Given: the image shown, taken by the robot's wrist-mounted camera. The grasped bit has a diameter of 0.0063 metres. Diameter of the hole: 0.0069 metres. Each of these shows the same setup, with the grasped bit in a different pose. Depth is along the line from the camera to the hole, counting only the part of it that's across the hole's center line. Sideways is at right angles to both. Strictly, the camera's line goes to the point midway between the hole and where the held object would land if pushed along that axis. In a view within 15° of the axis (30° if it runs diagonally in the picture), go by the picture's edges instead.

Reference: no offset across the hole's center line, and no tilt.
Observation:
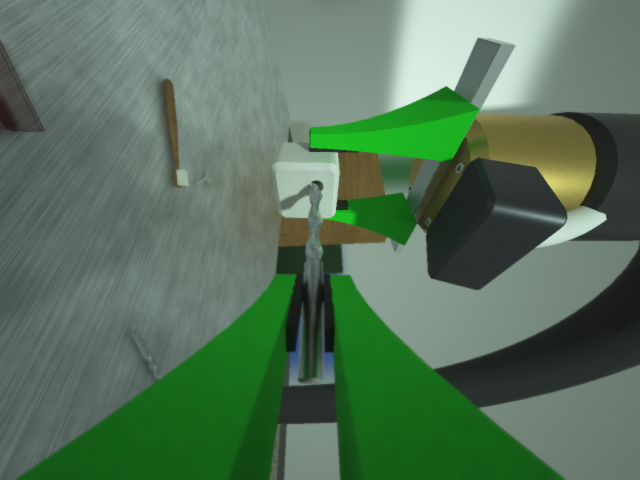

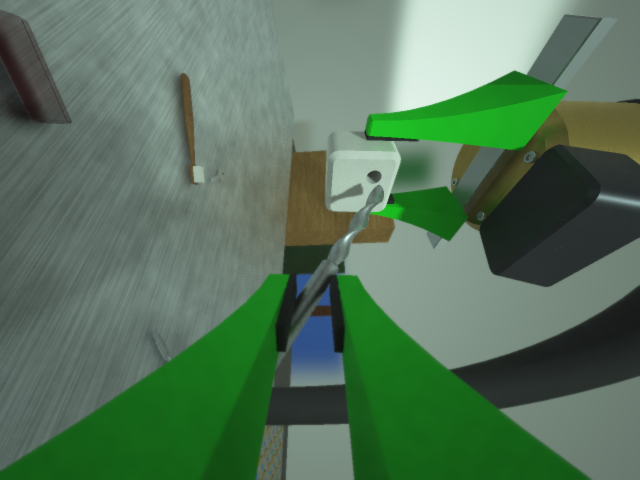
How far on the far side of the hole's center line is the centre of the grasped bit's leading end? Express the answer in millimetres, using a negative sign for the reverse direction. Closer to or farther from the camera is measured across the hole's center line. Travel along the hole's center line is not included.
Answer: 2
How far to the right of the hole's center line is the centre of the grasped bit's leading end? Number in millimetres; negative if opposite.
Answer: 1
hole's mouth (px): (373, 177)
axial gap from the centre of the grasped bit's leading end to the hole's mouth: 8 mm

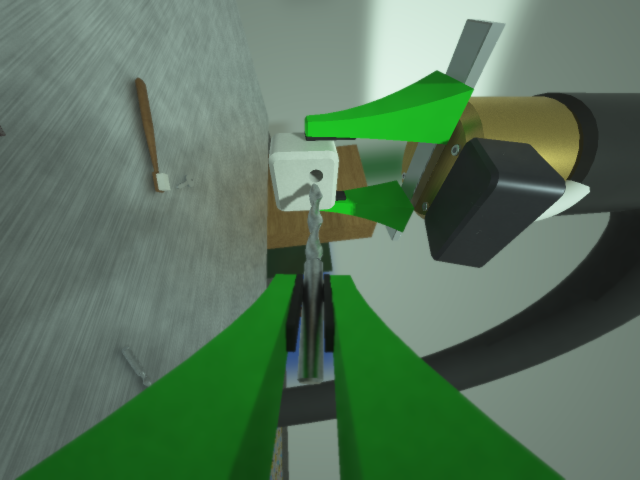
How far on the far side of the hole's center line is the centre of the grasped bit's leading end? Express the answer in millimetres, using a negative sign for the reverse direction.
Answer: 4
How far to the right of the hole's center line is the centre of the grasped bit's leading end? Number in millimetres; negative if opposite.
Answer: -1
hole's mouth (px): (315, 176)
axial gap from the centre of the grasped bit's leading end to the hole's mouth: 4 mm

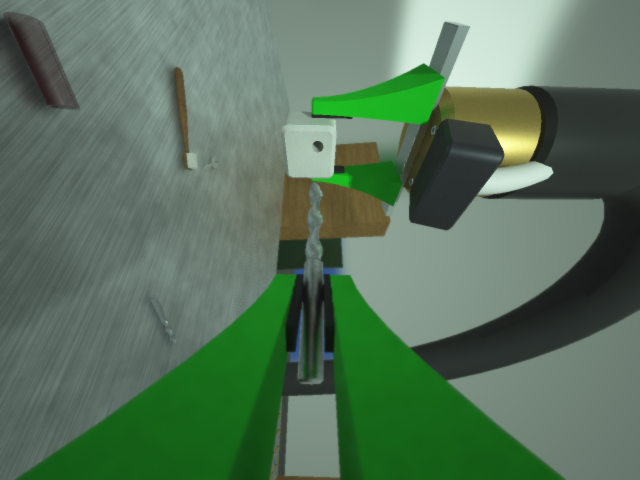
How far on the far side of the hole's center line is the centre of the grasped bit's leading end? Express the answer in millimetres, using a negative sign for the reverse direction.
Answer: 0
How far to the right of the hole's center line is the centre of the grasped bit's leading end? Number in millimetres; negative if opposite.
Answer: 0
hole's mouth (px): (317, 146)
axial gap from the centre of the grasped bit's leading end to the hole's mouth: 38 mm

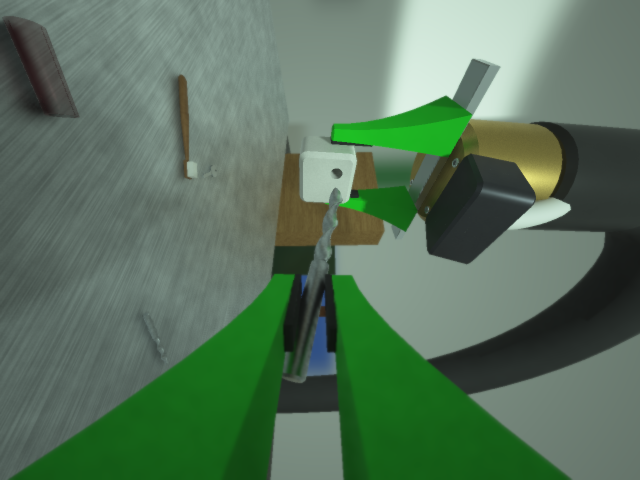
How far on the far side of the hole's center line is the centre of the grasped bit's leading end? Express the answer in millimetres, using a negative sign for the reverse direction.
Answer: -4
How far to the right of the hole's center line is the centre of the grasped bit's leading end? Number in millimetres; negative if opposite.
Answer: 0
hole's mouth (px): (336, 173)
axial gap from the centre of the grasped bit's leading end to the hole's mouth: 23 mm
